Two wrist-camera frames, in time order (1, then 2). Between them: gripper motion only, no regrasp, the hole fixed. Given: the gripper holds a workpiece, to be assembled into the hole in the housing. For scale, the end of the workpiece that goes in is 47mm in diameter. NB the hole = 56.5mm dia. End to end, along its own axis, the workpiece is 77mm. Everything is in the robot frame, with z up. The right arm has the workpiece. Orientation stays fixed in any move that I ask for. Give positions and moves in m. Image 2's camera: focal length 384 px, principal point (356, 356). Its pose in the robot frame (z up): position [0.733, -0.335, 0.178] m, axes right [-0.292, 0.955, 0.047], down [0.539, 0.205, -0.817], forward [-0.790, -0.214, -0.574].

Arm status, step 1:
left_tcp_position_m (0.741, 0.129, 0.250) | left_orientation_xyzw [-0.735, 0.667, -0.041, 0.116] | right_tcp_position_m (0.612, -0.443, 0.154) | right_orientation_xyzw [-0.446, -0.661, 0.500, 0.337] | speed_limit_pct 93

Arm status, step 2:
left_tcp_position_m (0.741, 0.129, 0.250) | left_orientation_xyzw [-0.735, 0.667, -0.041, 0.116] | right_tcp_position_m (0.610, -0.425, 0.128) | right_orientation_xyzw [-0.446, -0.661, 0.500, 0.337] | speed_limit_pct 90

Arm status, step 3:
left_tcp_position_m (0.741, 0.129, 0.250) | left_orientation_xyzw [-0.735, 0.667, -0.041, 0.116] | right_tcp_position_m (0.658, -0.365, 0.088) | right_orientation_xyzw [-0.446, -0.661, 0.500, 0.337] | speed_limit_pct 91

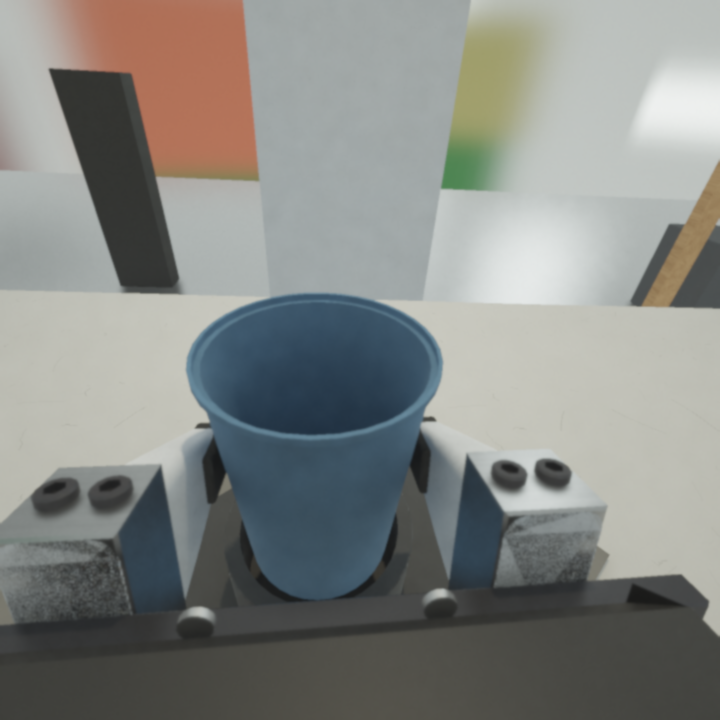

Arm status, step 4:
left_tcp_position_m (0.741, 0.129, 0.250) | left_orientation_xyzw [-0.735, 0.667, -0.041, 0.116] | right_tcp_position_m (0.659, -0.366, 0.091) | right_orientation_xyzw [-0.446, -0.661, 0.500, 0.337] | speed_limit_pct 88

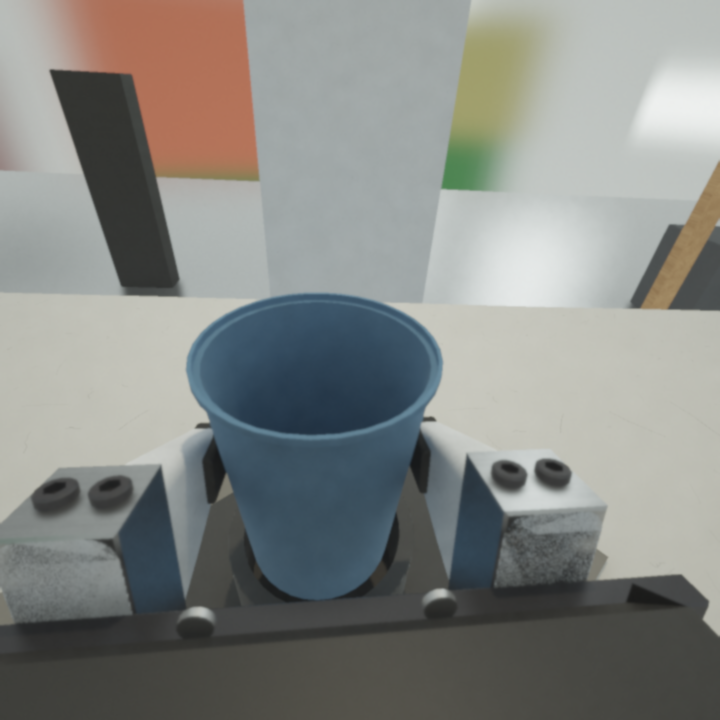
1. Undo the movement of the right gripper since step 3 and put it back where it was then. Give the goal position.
(0.658, -0.365, 0.088)
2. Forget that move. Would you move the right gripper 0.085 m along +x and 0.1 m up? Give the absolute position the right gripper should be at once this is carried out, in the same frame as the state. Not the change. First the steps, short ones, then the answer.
Now at (0.659, -0.366, 0.091)
Move by (0.085, 0.000, 0.100)
x: 0.659 + 0.085 = 0.744
y: -0.366 + 0.000 = -0.366
z: 0.091 + 0.100 = 0.191
=> (0.744, -0.366, 0.191)
